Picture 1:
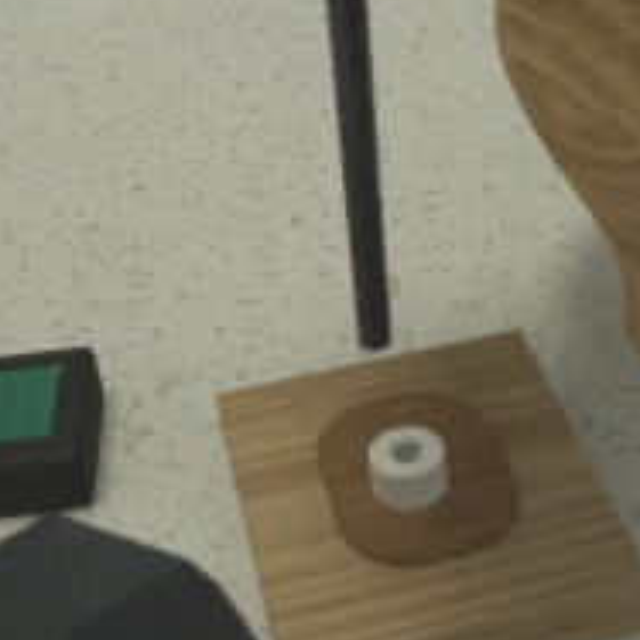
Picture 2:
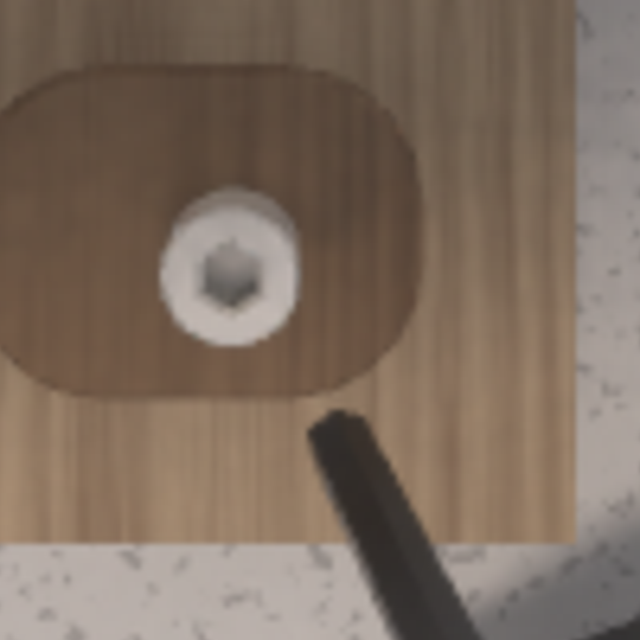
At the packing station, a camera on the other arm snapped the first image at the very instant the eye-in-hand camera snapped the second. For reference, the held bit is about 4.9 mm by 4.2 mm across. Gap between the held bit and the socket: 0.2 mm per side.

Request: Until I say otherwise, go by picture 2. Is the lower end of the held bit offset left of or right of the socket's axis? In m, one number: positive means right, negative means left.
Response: 0.0093

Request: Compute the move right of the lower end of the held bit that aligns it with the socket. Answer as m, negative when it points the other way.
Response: -0.0093

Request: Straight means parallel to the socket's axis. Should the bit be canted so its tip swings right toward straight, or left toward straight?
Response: Right

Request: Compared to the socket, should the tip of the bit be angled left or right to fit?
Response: Right.

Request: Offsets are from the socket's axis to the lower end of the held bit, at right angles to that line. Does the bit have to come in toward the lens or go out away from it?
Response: in

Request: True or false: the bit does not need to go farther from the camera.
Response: True

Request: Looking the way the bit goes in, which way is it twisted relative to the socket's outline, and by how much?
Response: Counterclockwise, 12°

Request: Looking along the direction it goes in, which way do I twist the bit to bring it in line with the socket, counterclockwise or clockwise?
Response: Twist it 12° clockwise.
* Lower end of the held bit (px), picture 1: (375, 341)
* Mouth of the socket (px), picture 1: (406, 449)
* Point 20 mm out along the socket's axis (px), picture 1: (395, 340)
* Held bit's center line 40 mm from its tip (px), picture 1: (354, 92)
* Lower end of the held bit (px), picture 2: (338, 440)
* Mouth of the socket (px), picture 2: (230, 278)
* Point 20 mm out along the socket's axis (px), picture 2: (216, 349)
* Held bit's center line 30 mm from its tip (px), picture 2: (417, 603)
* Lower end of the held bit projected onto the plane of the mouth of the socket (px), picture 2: (341, 331)
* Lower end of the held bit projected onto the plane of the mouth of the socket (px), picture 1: (392, 495)

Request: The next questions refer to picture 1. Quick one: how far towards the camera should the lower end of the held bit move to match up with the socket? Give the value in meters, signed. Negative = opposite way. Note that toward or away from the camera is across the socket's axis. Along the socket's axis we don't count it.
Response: -0.0095

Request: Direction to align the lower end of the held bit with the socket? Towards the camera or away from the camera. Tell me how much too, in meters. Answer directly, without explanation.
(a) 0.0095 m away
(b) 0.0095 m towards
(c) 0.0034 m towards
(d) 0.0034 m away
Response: a
